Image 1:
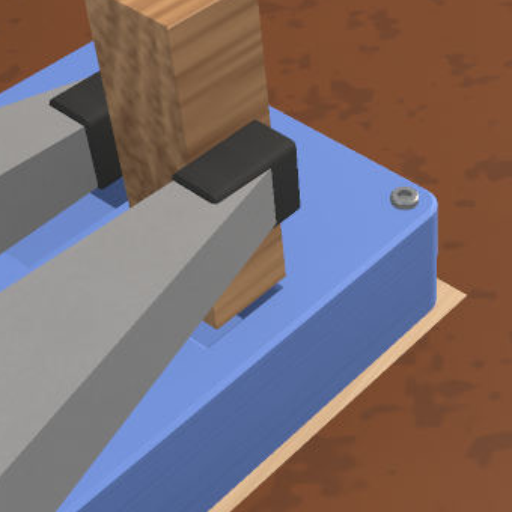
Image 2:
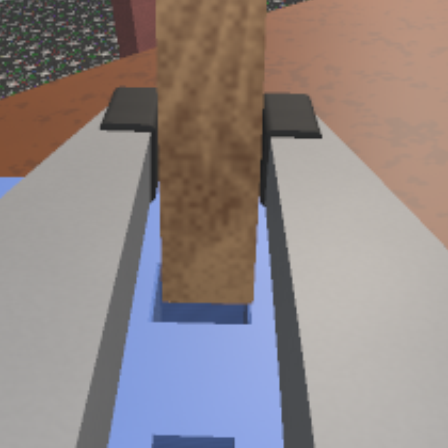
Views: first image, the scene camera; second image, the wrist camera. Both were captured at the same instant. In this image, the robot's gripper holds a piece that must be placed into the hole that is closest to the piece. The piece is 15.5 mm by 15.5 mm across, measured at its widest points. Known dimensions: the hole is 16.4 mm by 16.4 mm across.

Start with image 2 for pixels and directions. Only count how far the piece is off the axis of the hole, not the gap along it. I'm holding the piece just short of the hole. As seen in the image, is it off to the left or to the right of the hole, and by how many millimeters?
To the right, 1 mm

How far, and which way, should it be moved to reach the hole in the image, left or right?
1 mm left

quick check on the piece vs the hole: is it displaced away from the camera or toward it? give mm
away from the camera, 1 mm

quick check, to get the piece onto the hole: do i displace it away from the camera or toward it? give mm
toward the camera, 1 mm

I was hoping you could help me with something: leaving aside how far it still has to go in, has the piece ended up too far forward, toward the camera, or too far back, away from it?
back
